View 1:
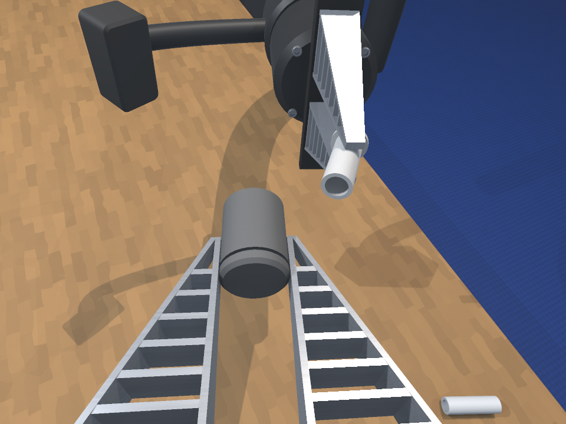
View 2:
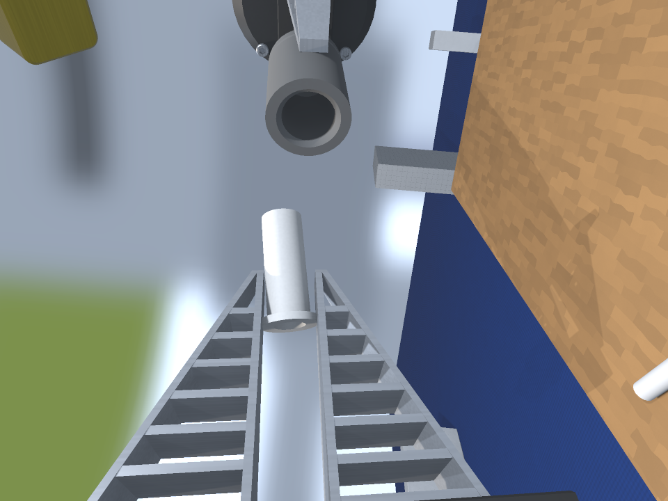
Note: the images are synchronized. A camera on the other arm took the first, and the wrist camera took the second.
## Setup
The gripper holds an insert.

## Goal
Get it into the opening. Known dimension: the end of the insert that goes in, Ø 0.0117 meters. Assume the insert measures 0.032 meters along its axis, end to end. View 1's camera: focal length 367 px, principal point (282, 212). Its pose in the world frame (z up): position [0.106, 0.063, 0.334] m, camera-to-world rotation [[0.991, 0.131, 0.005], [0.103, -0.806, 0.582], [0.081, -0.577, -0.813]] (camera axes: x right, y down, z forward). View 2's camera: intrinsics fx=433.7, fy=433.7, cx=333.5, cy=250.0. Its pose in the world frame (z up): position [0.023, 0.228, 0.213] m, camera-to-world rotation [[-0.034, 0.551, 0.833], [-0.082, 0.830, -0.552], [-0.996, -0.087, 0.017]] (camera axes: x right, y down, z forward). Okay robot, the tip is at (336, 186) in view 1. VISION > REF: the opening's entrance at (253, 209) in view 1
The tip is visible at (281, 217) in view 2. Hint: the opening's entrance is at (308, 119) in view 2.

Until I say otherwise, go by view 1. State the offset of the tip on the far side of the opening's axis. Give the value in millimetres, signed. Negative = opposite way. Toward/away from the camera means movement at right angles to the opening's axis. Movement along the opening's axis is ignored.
-2
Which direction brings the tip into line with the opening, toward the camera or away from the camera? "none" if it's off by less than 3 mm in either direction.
none
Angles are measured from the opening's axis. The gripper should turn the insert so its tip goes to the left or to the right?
So the tip goes to the right.
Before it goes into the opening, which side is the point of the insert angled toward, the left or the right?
It's angled toward the left.
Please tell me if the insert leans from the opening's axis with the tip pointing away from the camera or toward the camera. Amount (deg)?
Toward, 8°
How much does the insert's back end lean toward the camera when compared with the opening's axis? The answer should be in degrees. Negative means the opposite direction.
-8
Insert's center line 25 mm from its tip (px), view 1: (347, 151)
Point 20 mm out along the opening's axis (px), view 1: (253, 174)
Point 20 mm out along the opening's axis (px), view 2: (311, 168)
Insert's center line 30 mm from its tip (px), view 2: (289, 316)
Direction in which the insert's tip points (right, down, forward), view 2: [-0.11, -0.92, 0.37]
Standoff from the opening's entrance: 4 mm
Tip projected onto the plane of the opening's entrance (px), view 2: (281, 208)
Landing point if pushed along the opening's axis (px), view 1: (338, 194)
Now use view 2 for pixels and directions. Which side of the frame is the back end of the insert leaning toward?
Right
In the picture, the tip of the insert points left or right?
left
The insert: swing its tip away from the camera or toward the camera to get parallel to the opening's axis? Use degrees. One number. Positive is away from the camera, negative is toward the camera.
20
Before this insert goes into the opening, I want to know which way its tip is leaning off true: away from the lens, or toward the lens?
Toward the lens
